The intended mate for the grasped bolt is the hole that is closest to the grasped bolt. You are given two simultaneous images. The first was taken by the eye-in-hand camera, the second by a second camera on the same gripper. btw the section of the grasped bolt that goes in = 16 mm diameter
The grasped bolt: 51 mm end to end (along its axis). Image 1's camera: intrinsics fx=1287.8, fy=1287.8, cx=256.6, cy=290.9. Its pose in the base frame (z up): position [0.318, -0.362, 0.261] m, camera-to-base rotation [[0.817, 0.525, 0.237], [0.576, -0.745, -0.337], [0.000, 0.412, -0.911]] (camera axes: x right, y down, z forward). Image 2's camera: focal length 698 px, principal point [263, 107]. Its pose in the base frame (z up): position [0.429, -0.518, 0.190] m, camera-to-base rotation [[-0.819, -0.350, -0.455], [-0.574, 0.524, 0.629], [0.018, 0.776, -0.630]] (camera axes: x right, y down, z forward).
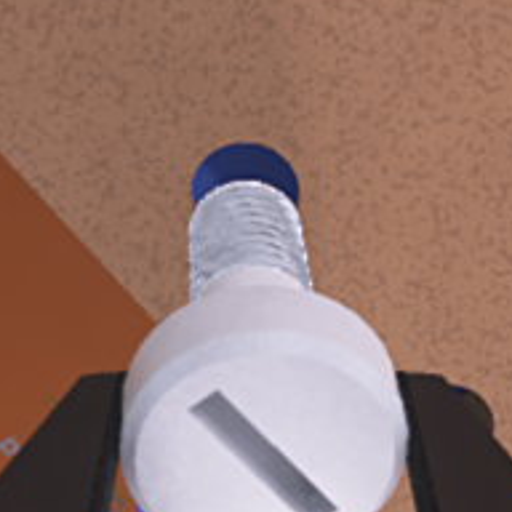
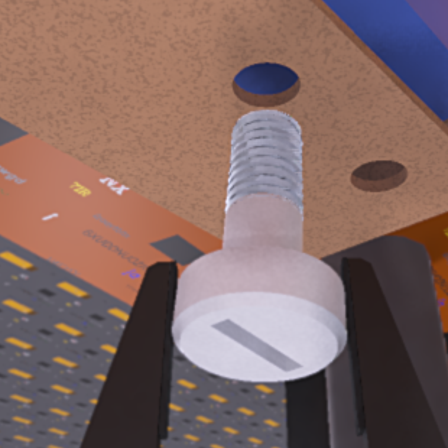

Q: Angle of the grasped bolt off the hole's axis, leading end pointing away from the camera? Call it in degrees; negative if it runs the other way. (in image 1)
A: -7
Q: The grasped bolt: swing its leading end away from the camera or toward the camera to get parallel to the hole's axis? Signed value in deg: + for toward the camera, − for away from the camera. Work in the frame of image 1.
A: -7
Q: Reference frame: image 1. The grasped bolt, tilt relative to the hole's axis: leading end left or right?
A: Left
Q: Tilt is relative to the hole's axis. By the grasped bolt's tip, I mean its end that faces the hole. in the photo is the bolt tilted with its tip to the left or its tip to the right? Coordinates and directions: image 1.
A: left
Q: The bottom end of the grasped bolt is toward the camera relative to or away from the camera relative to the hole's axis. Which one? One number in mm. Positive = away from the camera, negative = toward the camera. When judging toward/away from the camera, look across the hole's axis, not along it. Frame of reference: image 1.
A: 0.0
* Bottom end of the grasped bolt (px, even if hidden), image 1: [244, 229]
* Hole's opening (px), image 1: [245, 194]
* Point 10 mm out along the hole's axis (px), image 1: [244, 219]
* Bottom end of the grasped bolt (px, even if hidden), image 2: [267, 132]
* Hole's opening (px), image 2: [266, 85]
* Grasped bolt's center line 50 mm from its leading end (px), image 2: [258, 341]
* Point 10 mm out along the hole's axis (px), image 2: [267, 118]
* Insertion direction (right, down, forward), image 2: [-0.02, -0.78, 0.63]
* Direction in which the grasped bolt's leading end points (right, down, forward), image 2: [0.03, -0.70, 0.72]
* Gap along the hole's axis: 13.9 mm
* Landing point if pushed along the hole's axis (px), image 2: [266, 85]
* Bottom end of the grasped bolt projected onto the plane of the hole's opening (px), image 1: [245, 195]
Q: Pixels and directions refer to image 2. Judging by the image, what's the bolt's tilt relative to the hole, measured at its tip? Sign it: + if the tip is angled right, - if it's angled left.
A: 3°
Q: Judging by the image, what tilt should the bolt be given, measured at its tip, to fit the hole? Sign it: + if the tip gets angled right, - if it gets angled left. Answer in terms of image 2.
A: -3°
